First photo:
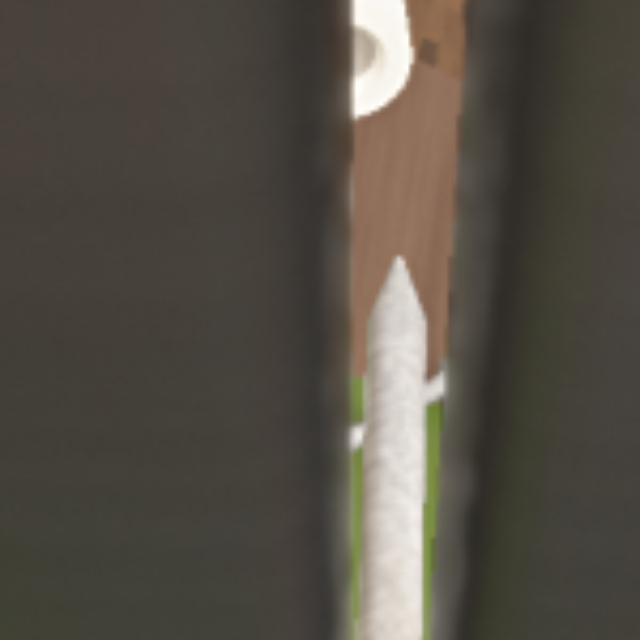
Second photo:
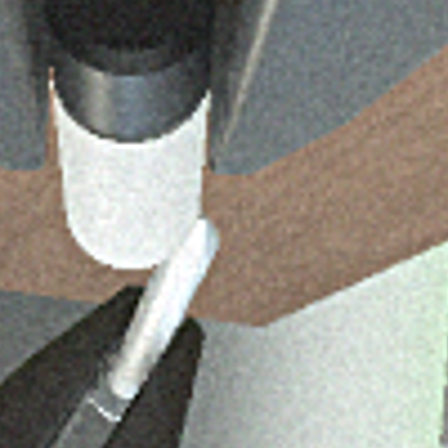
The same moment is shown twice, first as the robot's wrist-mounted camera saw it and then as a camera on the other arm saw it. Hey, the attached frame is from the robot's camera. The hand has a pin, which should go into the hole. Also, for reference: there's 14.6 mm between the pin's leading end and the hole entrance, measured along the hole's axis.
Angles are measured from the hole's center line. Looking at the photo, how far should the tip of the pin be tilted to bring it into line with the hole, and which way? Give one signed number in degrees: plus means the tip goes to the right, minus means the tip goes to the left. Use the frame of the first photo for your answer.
-7°
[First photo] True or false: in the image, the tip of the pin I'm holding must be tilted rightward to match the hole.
False
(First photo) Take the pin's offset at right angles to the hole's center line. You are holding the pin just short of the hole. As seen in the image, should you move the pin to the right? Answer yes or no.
No
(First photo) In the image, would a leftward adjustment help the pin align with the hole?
Yes
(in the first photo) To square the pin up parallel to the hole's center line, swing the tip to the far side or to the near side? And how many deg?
near side, 1°
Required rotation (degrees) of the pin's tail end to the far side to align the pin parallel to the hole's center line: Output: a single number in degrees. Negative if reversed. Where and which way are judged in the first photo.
1
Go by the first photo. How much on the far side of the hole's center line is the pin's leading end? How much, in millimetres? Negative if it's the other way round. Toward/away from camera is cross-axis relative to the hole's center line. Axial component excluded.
7.3
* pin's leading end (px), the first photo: (398, 259)
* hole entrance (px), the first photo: (345, 61)
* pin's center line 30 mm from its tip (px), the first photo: (391, 558)
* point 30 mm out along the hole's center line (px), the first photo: (381, 343)
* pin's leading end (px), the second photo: (204, 217)
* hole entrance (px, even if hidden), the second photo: (132, 205)
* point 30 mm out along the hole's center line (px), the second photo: (134, 315)
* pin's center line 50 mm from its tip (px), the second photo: (145, 342)
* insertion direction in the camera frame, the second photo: [-0.01, -0.38, -0.92]
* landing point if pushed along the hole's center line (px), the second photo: (209, 155)
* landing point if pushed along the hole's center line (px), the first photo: (381, 132)
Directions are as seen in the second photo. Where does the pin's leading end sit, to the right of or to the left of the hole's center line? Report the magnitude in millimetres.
right, 6.1 mm
